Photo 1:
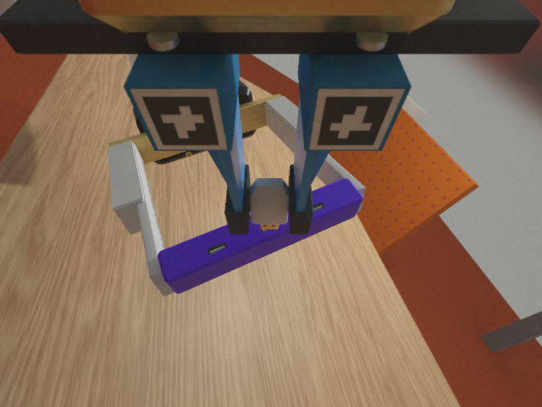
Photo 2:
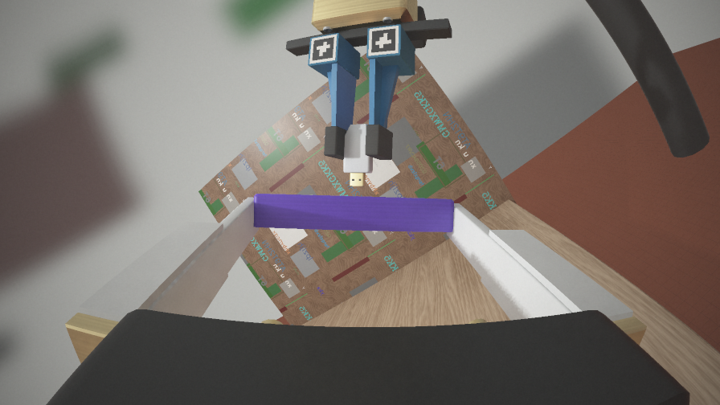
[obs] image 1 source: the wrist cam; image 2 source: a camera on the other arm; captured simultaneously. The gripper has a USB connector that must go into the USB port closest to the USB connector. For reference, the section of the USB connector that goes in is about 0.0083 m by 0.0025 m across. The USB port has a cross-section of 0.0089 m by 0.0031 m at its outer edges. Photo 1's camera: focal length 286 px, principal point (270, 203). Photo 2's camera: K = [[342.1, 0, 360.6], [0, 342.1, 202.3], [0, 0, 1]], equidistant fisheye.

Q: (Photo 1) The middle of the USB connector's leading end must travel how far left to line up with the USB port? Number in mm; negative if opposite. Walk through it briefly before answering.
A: Tip at (269, 227), USB port at (269, 226)
Gap along the axis ≈ 5.0 mm
Pushed straight in, it lands at (269, 232)
Its miss has a component of 0.1 px left
Scale that way ≈ 2.23 px/mm
Offset = 0.1 / 2.23 = 0.0 mm
Answer: 0.0

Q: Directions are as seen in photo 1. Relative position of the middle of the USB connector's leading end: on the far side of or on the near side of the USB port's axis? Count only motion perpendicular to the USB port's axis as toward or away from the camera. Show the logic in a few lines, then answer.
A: Photo 1: tip at (269, 227), USB port at (269, 226)
Photo 2: tip at (357, 186), USB port at (354, 196)
Let g be the gap along the axis, d the offset away from photo 1's camera, and s the offset to the right in photo 1
s ≈ 0.0 mm
In photo 1 it looks -0.1 mm out along the axis: 0.49 g + 0.87 d = -0.1
In photo 2 it looks 5.0 mm out along the axis: 1.0 g - 0.01 d + 0.01 s = 5.0
Solving: g = 5.0 mm, d = -2.9 mm
Answer: near side

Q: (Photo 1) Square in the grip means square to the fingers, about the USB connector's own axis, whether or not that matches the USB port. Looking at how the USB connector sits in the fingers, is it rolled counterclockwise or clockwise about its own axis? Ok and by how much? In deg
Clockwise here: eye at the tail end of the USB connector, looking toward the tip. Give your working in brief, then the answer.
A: Across its tip, its midline runs from (259, 227) to (278, 227)
Square in the fingers, that would run from (259, 227) to (278, 227)
So it's rolled about 0°
Answer: 0°

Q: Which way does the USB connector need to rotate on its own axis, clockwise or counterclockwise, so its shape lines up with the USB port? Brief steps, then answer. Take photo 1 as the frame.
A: Across its tip, its midline runs from (259, 227) to (278, 227)
Matched to the USB port, that would run from (260, 230) to (277, 223)
So it's rolled about 25° clockwise
Answer: counterclockwise
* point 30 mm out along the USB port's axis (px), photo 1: (269, 186)
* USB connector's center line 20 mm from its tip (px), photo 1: (269, 201)
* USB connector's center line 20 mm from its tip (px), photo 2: (358, 147)
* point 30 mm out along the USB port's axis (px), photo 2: (356, 136)
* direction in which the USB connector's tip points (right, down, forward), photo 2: [-0.03, 1.00, 0.03]
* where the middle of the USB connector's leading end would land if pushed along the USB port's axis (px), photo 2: (357, 196)
